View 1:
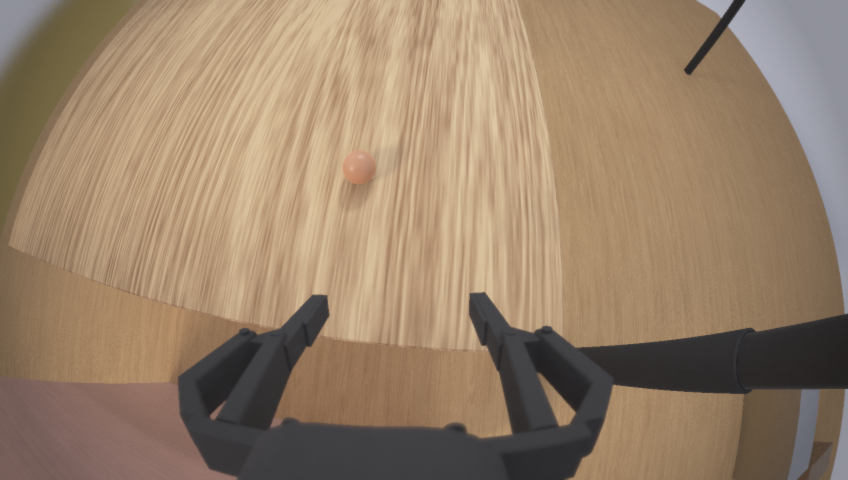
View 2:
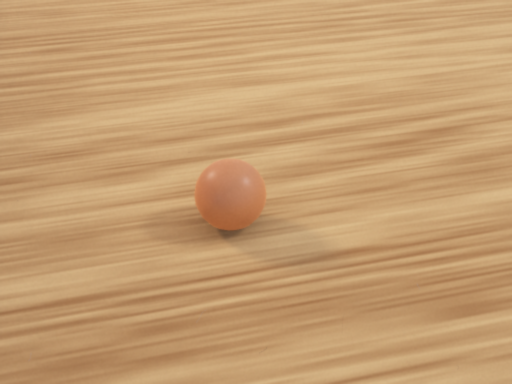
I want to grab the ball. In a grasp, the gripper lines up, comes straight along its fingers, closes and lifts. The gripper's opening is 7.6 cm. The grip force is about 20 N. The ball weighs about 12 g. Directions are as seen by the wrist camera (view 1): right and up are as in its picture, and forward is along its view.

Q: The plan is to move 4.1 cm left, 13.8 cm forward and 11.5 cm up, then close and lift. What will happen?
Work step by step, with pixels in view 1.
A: Open fingertips: [331, 160] and [406, 157]
Their height above the table: 2.2 cm
Way in: clear.
The fingers overlap it by 1.6 cm from their tips.
Width at the pads: 3.2 cm
Once gripped, the pads press on it about 10° from head-on.
Weight: about 12 g
Center of mass: [359, 167]
The pads can hold that.
Answer: It's held firmly, and lifts cleanly.

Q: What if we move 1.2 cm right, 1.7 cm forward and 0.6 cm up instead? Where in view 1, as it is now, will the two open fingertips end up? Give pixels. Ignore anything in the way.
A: [356, 290] and [485, 287]

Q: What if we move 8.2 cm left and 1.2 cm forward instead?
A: [219, 294] and [325, 298]

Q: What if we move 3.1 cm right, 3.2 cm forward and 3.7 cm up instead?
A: [391, 236] and [510, 234]

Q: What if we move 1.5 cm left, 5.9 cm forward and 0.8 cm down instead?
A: [332, 299] and [436, 298]
